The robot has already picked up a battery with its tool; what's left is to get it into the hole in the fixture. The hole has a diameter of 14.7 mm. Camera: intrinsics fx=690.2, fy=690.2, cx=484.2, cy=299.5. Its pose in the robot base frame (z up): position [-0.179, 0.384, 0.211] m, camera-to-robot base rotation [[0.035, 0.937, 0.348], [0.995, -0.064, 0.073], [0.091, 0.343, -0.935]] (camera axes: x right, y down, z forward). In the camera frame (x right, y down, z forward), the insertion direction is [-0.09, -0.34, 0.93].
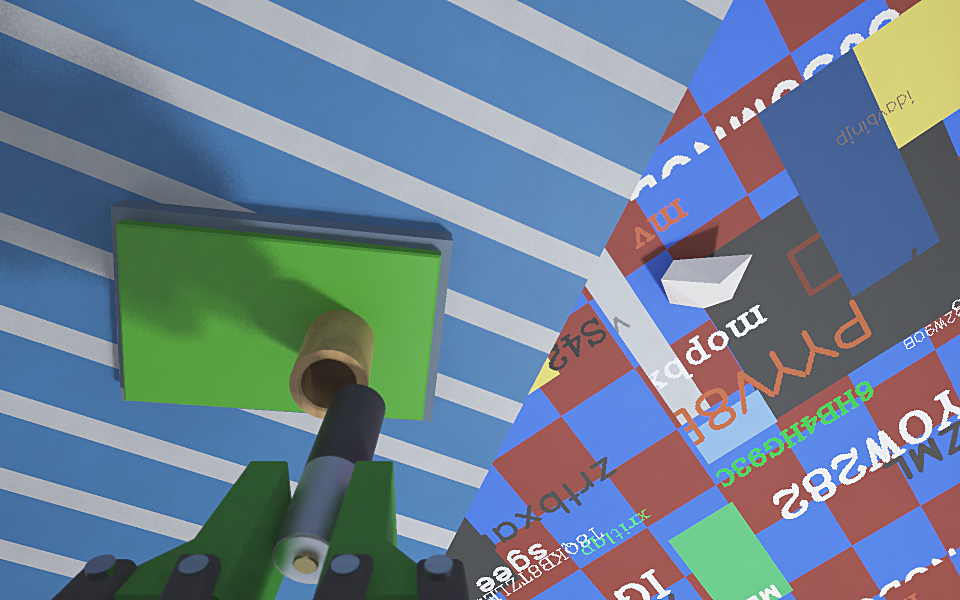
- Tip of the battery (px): (358, 405)
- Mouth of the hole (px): (328, 385)
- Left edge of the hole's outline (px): (300, 380)
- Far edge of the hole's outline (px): (323, 409)
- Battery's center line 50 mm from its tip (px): (306, 560)
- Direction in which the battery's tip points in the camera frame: [0.04, -0.47, 0.88]
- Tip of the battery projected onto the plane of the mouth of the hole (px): (360, 395)
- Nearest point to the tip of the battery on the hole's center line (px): (326, 395)
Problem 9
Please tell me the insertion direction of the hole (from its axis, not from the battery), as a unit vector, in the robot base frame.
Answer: [0.00, 0.00, -1.00]
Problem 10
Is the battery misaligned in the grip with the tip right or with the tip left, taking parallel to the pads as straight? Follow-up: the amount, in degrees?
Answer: Right, 2°
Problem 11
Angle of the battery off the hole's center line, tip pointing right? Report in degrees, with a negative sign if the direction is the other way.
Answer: 5
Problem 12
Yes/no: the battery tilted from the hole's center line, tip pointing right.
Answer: Yes
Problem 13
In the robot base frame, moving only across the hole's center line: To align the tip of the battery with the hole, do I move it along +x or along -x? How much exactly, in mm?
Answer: -x, 3.6 mm
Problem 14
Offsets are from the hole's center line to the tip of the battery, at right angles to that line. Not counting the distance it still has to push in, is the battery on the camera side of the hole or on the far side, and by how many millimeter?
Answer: On the far side, 1.2 mm.
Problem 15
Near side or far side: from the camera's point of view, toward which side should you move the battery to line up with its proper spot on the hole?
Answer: Near side
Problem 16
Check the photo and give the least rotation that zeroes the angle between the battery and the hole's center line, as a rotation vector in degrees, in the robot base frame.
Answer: [-8, -8, 0]
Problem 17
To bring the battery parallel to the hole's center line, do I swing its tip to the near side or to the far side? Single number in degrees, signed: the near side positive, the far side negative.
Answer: -10
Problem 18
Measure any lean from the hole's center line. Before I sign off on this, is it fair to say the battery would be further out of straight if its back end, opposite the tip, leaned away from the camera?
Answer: Yes
